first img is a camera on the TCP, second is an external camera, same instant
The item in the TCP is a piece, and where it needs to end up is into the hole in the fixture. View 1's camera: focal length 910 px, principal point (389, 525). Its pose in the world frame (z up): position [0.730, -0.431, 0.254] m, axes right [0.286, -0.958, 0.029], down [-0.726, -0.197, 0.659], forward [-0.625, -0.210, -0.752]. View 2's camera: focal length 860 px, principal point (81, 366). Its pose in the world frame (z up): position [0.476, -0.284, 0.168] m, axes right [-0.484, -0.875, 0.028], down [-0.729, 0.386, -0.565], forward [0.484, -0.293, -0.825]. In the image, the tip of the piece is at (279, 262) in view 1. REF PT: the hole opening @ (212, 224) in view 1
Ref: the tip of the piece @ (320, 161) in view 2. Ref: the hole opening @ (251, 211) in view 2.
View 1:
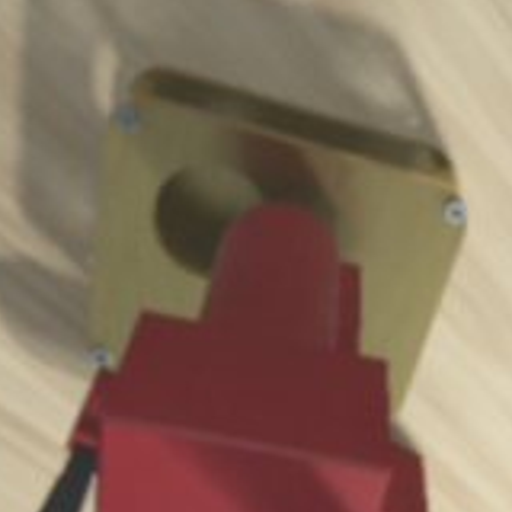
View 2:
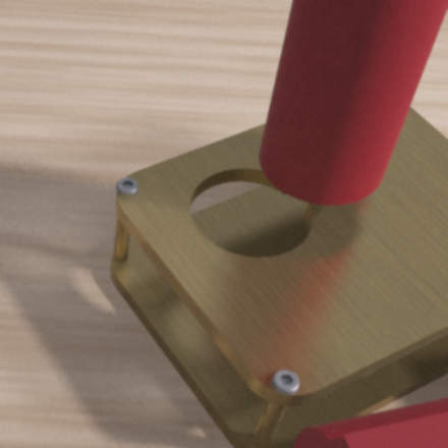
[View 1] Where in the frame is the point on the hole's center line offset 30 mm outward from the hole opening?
(199, 269)
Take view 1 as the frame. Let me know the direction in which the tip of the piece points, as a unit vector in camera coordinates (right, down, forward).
[-0.02, -0.64, 0.77]
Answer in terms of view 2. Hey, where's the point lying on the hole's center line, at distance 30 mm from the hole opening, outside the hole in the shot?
(272, 130)
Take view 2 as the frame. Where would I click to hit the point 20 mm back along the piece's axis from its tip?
(337, 105)
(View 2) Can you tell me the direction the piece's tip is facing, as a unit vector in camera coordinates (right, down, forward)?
[0.00, 0.58, 0.82]
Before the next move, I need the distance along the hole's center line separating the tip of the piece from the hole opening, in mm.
11.0
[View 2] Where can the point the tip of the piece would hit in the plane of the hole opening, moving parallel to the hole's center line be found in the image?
(311, 189)
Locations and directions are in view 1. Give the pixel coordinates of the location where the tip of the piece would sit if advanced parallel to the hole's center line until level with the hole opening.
(282, 246)
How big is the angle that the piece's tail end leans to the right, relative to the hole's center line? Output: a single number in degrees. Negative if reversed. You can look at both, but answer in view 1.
-1
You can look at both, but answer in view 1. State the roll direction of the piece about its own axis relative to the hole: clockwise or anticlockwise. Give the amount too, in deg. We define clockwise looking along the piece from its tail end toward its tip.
3° anticlockwise
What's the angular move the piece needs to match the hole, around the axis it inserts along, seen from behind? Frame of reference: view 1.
3 degrees clockwise
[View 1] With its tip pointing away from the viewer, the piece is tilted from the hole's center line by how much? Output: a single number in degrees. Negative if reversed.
1
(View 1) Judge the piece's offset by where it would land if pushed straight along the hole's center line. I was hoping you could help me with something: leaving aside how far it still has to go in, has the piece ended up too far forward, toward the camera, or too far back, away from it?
back
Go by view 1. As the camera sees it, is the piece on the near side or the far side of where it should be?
the far side
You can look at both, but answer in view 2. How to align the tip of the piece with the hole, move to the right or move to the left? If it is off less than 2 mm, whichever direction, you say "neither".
left
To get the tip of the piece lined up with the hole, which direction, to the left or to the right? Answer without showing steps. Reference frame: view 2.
left
